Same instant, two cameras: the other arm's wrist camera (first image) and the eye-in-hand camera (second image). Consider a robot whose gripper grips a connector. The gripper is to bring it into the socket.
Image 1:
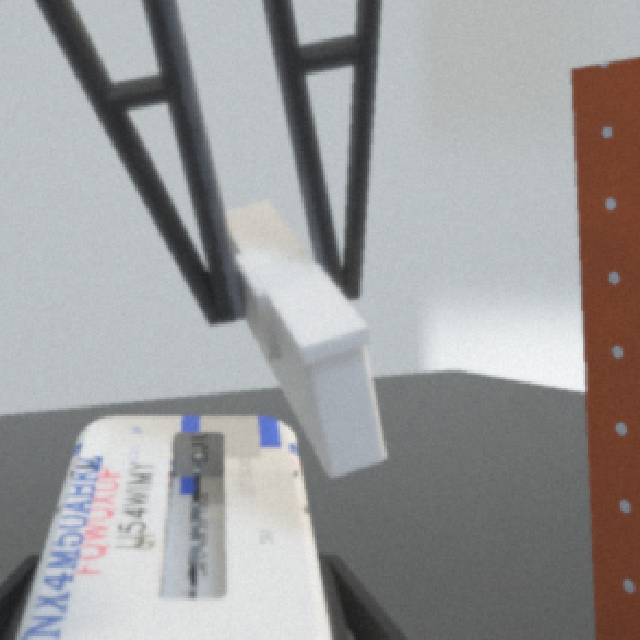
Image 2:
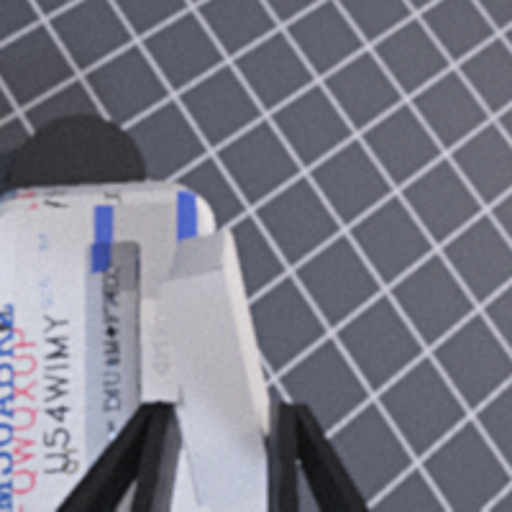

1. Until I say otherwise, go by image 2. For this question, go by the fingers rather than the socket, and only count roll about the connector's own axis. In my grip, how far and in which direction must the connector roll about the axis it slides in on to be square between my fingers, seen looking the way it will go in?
13.9° clockwise
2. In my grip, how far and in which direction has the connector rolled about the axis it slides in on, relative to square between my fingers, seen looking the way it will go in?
13.9° counterclockwise
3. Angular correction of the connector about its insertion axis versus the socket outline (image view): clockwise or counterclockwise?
clockwise
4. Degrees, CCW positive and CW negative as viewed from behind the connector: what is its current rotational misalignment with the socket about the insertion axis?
11.8°
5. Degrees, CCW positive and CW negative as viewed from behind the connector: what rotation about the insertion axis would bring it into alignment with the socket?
-11.8°
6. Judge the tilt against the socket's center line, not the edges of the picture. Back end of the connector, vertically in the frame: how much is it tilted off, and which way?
10.3°, down
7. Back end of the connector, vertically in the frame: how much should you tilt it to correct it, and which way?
10.3°, up
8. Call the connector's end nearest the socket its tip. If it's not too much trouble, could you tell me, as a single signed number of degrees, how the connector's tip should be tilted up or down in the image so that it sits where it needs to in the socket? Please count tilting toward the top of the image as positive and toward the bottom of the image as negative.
-10.3°
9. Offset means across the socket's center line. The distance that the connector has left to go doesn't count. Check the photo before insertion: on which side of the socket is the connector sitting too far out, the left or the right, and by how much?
The right, 13.8 mm
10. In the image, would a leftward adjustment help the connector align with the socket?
Yes
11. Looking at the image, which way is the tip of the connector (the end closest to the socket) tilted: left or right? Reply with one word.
right
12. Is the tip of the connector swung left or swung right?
It's swung right.
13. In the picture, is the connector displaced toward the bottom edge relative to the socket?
No
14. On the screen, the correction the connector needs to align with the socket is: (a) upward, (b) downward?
(b) downward
